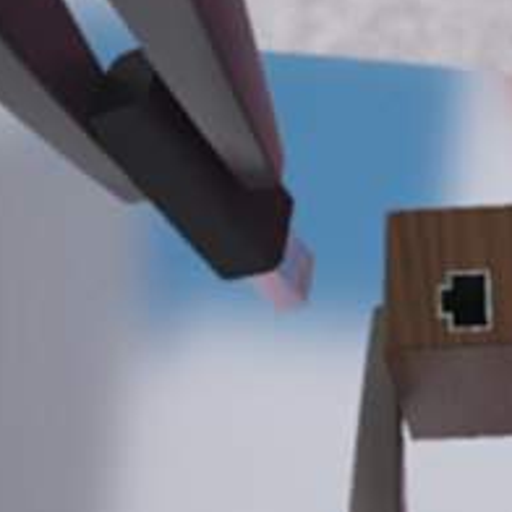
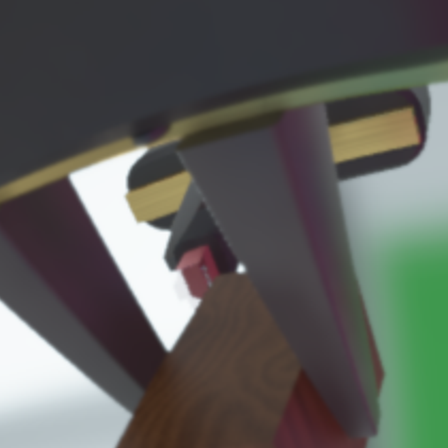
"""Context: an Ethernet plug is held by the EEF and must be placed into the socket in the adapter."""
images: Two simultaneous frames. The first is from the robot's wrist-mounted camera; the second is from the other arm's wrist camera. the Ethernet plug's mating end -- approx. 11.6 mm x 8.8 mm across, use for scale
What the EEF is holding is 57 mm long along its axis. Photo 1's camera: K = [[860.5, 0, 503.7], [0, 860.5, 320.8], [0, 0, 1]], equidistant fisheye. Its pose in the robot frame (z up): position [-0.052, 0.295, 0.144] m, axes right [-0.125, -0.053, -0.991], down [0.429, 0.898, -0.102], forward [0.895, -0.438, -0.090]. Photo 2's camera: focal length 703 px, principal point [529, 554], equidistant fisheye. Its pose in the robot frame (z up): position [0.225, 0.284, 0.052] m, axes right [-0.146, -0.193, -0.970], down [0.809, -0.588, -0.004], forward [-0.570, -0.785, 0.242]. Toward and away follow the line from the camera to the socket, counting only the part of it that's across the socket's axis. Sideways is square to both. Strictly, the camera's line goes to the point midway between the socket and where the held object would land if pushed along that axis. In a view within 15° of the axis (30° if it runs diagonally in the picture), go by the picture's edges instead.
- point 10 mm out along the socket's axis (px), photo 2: [312, 275]
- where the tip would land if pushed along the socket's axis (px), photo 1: [309, 314]
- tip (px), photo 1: [296, 285]
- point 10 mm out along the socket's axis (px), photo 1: [467, 276]
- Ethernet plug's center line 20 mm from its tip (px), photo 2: [206, 261]
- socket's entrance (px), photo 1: [469, 300]
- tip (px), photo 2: [194, 286]
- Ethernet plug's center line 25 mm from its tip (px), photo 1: [230, 205]
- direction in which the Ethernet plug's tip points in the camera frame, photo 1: [0.29, 0.52, 0.81]
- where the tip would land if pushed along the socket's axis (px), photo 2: [175, 315]
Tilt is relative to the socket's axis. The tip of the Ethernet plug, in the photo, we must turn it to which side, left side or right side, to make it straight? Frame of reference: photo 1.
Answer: left
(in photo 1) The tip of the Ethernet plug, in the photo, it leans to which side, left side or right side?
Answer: right
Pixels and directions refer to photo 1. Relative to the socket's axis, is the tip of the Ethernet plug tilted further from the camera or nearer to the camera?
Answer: nearer
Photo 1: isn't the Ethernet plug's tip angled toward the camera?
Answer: yes
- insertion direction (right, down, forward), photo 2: [-0.02, 0.80, -0.60]
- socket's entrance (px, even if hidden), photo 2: [301, 298]
